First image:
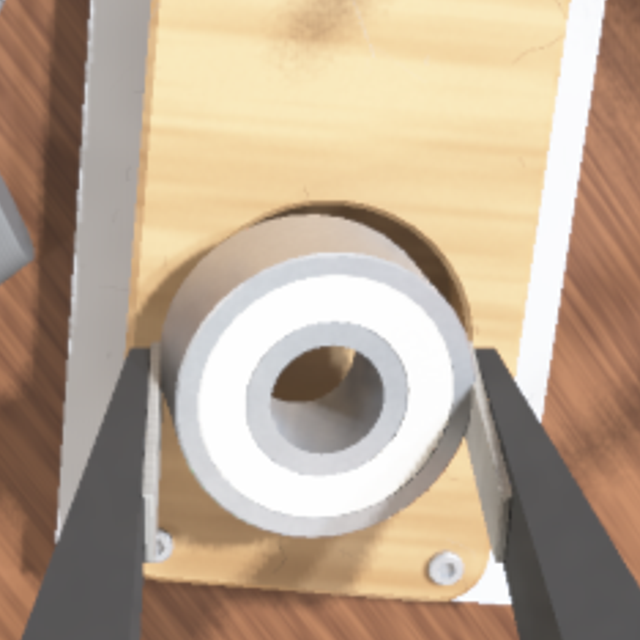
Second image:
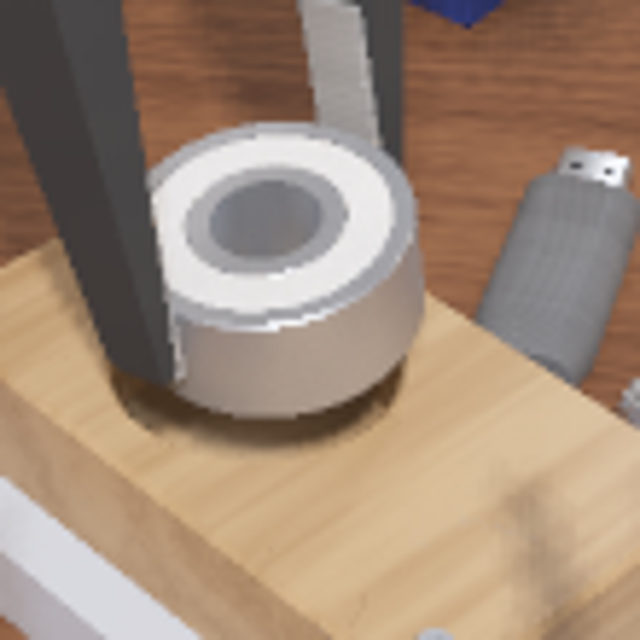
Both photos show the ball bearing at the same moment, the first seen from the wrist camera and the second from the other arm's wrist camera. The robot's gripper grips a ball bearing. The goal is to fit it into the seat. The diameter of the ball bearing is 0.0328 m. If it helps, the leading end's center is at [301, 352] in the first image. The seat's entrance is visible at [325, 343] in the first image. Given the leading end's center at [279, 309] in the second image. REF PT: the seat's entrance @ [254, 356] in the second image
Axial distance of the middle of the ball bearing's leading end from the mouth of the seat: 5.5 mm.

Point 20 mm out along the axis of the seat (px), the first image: [337, 406]
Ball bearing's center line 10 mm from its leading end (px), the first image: [319, 386]
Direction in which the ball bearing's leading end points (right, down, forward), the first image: [-0.15, -0.31, 0.94]
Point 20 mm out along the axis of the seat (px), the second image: [257, 216]
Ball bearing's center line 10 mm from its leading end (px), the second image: [269, 245]
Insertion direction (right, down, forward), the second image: [0.03, 0.81, 0.58]
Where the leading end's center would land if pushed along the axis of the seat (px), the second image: [279, 346]
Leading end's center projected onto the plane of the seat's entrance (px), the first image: [298, 336]

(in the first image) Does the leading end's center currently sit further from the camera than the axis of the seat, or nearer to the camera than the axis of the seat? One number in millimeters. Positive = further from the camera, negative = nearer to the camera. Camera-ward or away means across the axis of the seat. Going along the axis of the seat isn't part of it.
-1.4

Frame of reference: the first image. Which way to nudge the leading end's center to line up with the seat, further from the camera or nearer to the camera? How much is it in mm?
Further, 1.4 mm

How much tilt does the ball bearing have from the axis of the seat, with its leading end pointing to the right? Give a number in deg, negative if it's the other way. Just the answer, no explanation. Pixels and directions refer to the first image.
-8.2

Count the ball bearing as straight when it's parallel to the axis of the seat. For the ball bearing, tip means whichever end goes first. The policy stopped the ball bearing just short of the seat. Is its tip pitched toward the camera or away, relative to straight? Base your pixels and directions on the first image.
Its tip is pitched toward the camera.

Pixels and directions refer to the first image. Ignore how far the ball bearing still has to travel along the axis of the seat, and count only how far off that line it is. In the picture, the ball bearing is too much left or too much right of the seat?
Too much left

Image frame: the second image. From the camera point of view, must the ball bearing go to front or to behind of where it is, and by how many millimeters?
To front, 1.8 mm

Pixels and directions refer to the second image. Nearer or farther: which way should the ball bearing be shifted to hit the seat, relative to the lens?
Nearer
